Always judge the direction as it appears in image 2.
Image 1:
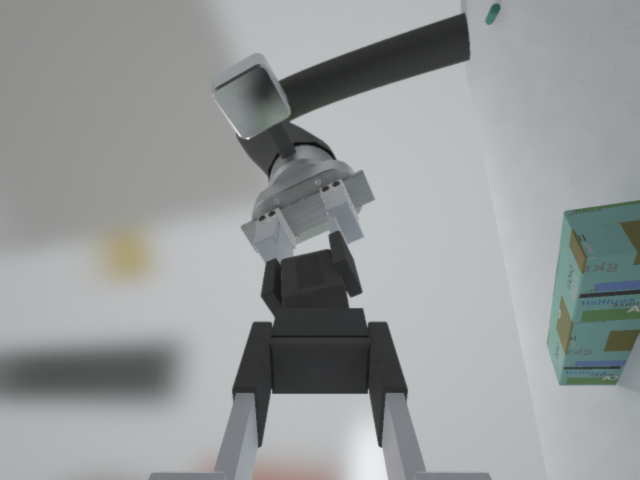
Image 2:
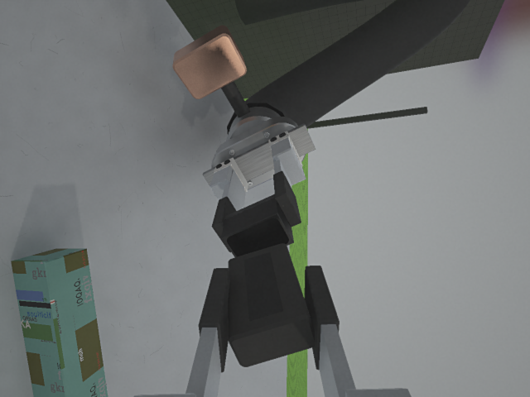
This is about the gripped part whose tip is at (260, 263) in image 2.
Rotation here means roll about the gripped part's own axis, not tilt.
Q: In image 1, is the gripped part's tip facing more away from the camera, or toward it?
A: toward
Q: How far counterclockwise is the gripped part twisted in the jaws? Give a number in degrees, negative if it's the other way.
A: 14
